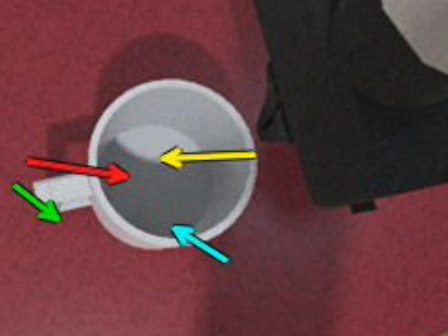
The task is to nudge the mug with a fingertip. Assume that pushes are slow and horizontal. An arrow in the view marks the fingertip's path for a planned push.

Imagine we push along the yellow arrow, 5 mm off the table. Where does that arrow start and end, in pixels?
From (253, 154) to (164, 158)

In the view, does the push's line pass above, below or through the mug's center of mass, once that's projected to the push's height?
Above it

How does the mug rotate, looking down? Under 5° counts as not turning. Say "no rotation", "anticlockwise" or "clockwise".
anticlockwise
